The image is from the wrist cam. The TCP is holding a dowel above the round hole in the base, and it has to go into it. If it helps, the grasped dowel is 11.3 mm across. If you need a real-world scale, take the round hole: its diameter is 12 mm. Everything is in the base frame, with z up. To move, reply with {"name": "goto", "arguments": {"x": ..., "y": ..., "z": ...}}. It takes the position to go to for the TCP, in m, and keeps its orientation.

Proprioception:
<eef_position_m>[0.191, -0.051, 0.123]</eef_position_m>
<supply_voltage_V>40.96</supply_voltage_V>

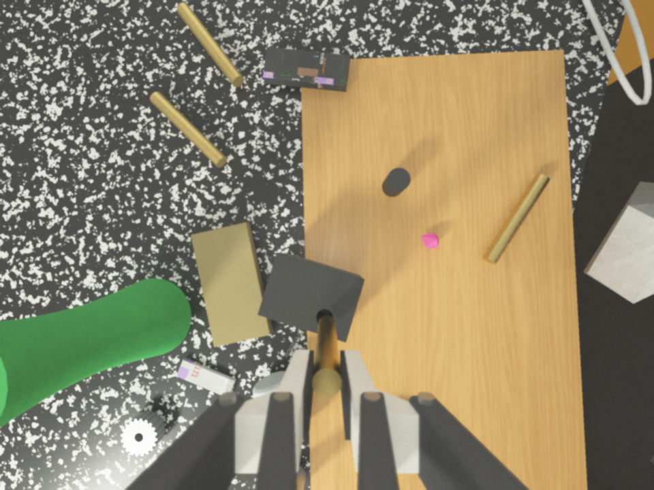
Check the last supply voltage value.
40.96 V

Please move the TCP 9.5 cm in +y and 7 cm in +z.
{"name": "goto", "arguments": {"x": 0.191, "y": 0.044, "z": 0.193}}
